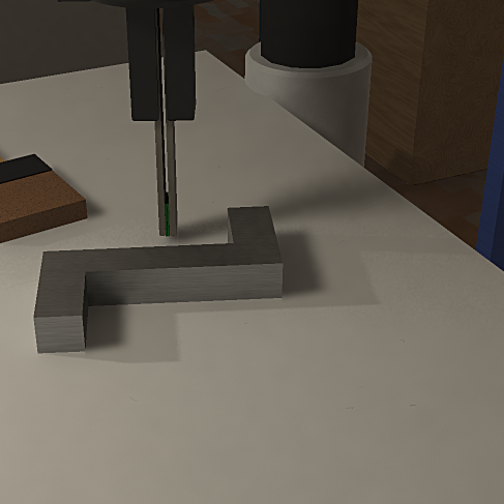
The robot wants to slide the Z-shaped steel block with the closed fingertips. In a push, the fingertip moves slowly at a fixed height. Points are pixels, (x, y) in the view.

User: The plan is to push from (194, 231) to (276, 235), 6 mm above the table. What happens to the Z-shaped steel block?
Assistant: It slides, and turns clockwise by about 15° (seen from above).
